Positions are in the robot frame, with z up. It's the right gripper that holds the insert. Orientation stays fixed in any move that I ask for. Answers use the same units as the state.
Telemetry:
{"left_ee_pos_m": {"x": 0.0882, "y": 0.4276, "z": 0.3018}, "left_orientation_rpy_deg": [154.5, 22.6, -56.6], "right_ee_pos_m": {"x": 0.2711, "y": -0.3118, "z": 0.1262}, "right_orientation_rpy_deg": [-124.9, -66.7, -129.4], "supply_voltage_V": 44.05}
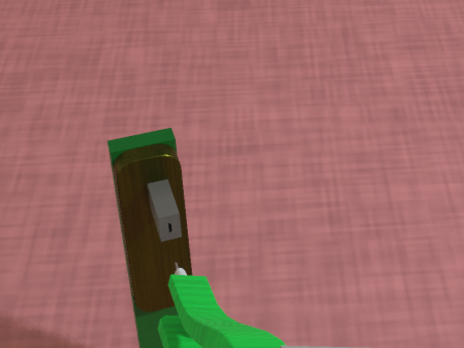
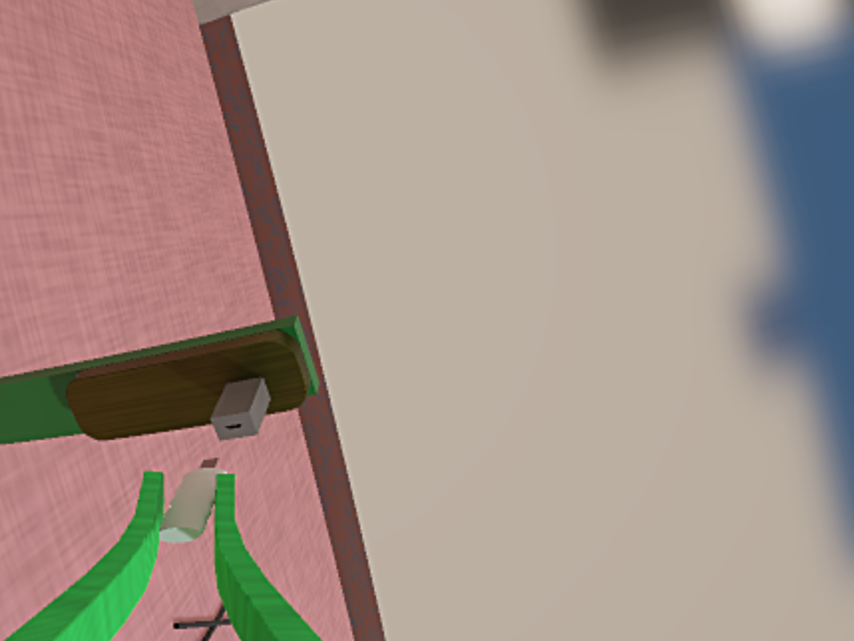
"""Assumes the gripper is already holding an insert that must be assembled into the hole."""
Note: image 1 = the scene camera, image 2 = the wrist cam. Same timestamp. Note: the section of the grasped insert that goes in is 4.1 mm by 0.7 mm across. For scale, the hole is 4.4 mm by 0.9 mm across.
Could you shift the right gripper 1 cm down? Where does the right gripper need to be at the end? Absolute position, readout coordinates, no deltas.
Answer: {"x": 0.2711, "y": -0.3118, "z": 0.1162}
